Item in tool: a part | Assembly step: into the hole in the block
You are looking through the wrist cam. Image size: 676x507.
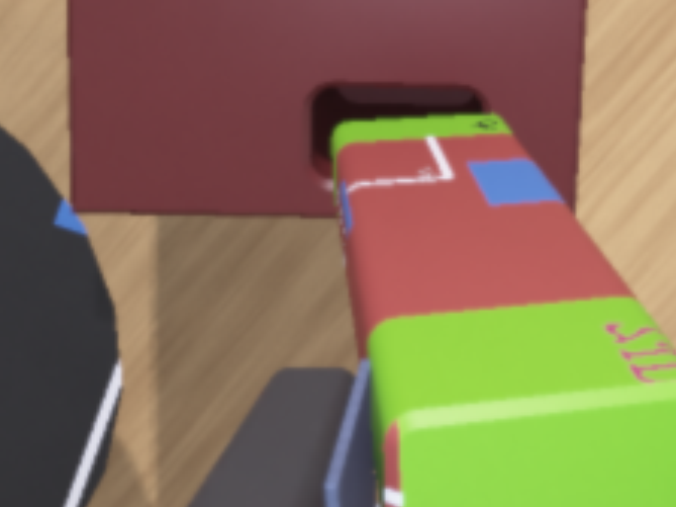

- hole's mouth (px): (396, 137)
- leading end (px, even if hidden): (419, 159)
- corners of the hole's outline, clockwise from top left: (310, 87), (485, 92), (481, 186), (308, 182)
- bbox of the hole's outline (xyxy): [308, 87, 485, 186]
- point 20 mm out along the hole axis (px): (390, 180)
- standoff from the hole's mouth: 20.3 mm
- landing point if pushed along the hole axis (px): (423, 118)
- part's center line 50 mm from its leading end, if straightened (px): (406, 324)
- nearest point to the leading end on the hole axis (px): (390, 180)
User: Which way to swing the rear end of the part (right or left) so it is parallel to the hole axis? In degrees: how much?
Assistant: left, 8°
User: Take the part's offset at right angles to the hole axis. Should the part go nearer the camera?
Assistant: No
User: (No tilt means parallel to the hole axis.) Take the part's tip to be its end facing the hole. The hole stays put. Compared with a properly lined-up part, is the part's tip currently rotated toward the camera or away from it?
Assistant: The tip is rotated 3° away from the camera.
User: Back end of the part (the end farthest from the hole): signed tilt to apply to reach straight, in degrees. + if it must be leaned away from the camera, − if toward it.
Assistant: 3°
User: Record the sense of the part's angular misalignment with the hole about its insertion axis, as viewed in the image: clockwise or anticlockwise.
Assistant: anticlockwise
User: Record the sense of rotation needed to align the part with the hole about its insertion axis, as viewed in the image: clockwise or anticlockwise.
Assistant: clockwise
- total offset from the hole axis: 5.1 mm
